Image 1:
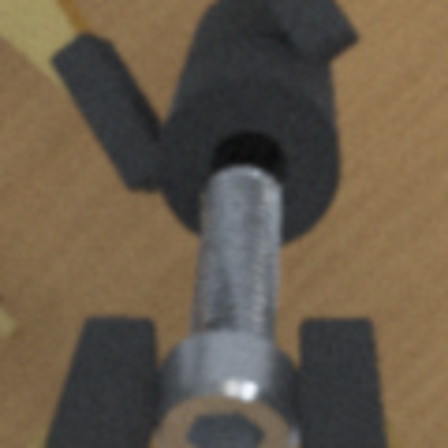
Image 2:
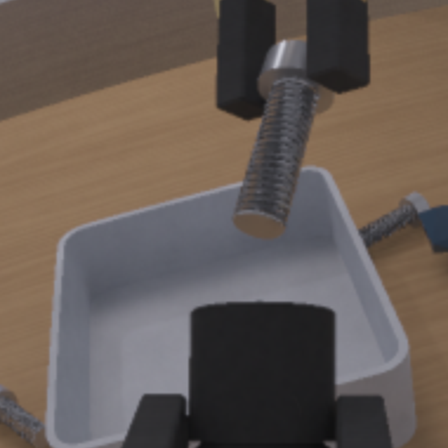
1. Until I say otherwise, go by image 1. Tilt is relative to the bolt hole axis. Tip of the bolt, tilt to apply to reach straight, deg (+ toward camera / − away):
-19°
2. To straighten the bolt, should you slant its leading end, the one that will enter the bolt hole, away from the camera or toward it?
away
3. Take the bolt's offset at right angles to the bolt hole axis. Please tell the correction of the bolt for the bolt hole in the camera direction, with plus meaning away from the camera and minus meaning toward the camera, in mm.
+1 mm
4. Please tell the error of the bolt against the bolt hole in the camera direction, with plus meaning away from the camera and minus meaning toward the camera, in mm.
-1 mm
